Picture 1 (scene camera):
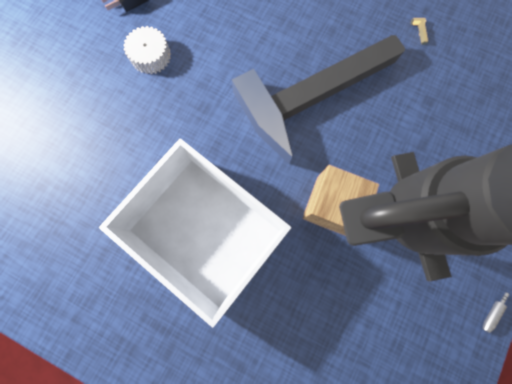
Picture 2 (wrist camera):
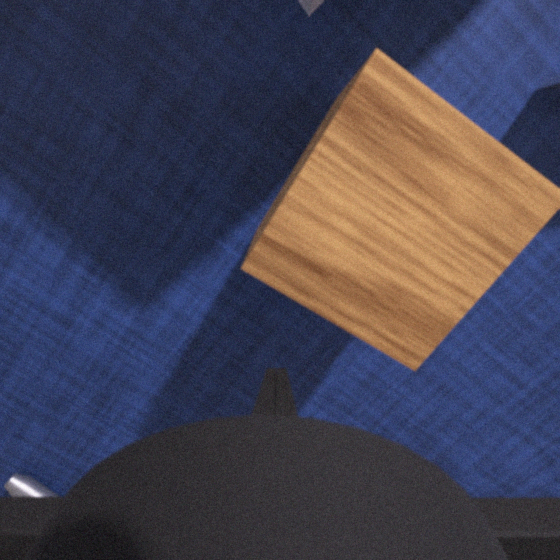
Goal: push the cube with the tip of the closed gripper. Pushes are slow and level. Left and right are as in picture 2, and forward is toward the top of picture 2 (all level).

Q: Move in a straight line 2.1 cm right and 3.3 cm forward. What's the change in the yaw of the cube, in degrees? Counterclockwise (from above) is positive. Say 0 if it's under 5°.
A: 0

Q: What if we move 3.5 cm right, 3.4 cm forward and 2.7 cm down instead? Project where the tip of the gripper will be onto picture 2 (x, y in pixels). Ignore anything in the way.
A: (381, 242)

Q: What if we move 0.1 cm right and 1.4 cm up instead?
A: (278, 404)

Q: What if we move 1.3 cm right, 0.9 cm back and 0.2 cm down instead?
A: (317, 394)
